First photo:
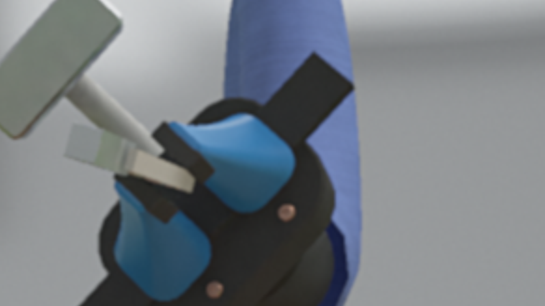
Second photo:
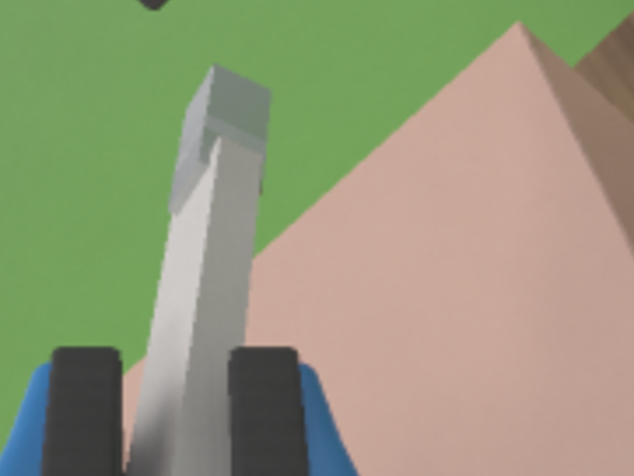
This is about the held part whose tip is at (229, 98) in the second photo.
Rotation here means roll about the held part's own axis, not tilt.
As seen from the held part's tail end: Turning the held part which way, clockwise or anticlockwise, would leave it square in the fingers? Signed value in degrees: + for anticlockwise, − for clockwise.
+26

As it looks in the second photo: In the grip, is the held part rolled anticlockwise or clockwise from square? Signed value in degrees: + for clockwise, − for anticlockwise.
+26
